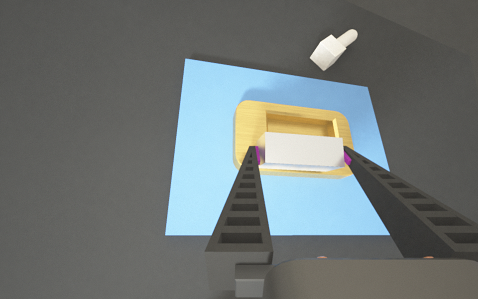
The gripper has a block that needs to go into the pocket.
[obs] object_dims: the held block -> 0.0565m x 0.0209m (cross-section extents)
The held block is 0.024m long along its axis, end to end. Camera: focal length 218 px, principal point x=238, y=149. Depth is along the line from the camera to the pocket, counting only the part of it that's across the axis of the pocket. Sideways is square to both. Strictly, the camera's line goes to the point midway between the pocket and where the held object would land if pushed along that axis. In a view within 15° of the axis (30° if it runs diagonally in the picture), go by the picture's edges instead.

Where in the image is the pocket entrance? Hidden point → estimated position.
x=303, y=129

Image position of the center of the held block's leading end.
x=291, y=156

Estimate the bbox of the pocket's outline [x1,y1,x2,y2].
[267, 112, 339, 147]

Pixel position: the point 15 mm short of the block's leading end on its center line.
x=300, y=152

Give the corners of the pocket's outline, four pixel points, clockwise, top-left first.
x=267, y=112, x=333, y=119, x=339, y=147, x=269, y=141

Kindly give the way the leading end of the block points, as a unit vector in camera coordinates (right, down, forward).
[-0.17, 0.23, 0.96]

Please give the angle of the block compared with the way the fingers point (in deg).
45

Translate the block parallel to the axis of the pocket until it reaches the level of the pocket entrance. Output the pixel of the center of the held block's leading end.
x=290, y=157

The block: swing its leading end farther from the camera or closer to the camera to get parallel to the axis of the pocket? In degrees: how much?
7° closer

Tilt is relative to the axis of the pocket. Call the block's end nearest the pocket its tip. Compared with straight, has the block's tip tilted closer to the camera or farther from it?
Farther from the camera.

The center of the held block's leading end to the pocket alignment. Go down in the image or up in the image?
up

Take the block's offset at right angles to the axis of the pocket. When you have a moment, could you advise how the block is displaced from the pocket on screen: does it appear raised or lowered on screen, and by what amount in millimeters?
Lowered, 10.2 mm

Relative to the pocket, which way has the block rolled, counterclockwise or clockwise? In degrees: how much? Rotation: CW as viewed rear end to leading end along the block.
0°

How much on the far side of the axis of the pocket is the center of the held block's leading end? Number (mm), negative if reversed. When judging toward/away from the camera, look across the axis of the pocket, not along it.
-28.4

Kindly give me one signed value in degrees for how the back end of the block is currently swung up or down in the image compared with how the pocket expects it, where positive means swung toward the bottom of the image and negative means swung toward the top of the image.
+4°
